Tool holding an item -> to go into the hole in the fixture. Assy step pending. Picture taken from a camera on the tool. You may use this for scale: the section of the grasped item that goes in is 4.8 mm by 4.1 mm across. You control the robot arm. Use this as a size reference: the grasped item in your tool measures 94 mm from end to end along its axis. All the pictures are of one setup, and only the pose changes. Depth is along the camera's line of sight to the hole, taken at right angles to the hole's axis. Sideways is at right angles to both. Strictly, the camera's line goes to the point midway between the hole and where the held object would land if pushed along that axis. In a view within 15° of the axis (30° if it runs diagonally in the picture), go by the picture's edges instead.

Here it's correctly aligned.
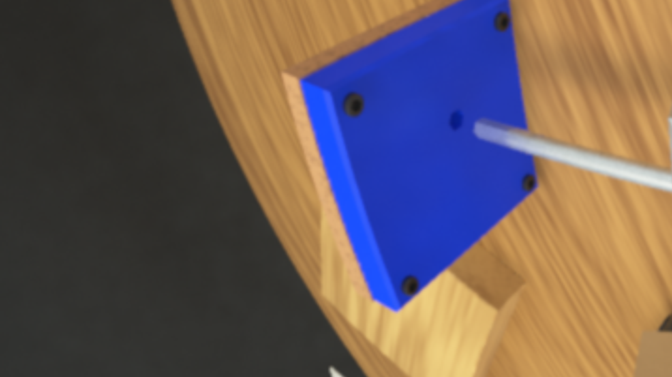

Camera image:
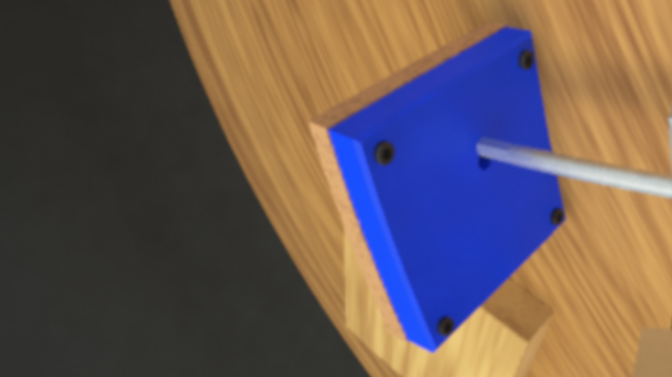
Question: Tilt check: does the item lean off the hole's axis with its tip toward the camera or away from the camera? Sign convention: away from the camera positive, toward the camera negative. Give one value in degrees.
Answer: 1.1
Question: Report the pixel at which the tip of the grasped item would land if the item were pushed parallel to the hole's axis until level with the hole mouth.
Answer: (480, 145)

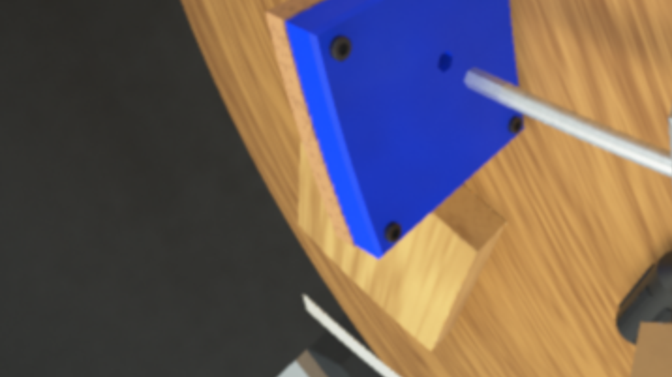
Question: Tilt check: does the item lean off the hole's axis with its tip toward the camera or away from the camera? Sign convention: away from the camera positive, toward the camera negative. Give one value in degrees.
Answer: -4.0
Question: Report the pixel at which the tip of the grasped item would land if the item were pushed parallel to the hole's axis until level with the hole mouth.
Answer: (440, 65)

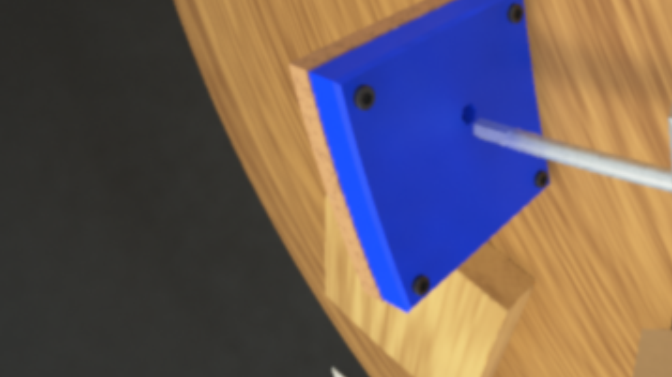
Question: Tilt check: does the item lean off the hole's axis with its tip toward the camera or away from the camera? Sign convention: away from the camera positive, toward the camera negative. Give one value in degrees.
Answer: -0.2
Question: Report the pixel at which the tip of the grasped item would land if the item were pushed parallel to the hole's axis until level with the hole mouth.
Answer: (471, 125)

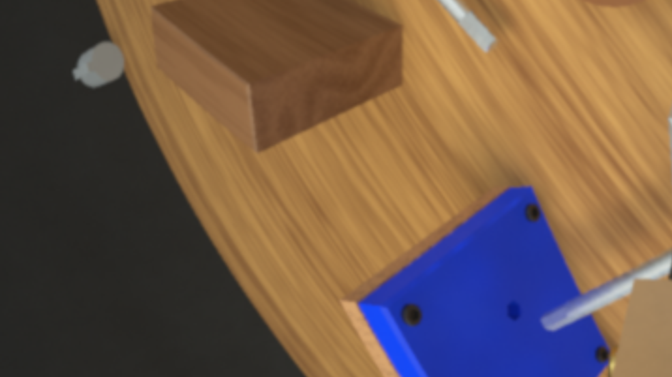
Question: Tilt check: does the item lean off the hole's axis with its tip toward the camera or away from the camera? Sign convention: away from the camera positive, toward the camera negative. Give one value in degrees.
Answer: 10.4
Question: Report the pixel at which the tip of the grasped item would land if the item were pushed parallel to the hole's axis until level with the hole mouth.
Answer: (518, 320)

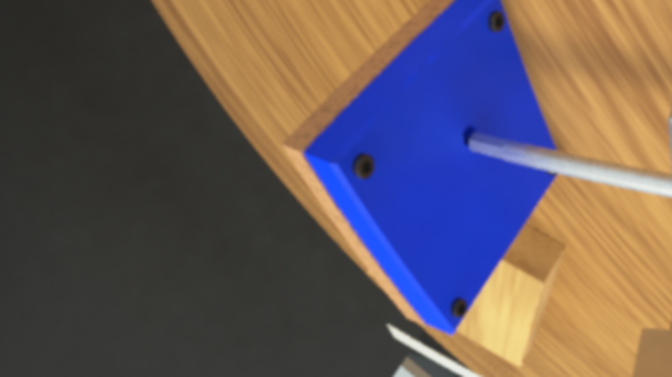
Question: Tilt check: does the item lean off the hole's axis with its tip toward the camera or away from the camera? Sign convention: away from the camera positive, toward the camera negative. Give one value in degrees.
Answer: 0.0
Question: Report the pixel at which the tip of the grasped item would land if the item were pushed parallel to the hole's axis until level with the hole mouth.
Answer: (473, 141)
